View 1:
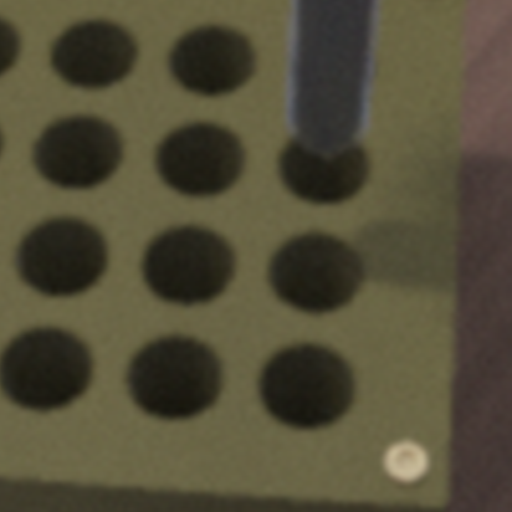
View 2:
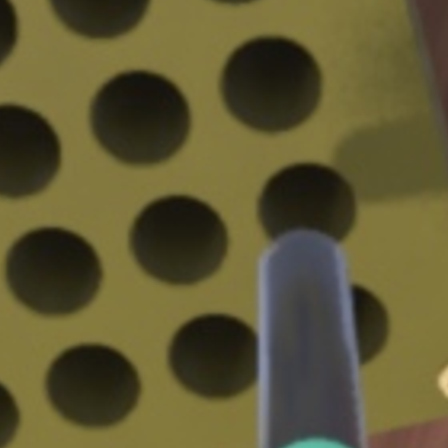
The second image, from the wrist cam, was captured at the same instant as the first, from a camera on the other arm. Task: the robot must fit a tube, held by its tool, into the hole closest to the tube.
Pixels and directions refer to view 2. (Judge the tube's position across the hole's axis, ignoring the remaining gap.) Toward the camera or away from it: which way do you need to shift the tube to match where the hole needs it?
Away
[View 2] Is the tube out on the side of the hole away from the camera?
No
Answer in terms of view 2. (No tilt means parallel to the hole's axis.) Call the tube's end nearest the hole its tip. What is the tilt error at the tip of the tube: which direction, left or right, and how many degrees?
Left, 2.2°
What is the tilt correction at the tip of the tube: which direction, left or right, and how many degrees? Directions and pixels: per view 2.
Right, 2.2°
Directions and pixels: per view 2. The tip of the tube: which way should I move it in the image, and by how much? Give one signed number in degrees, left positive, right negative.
-2.2°
